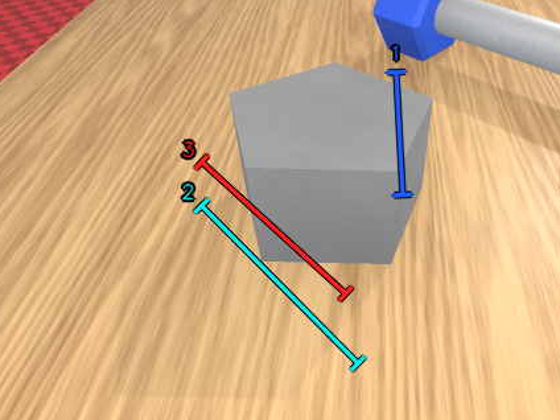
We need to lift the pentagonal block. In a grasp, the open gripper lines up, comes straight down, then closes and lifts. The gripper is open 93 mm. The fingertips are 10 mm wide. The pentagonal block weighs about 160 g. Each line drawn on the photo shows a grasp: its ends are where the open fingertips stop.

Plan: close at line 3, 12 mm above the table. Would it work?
No
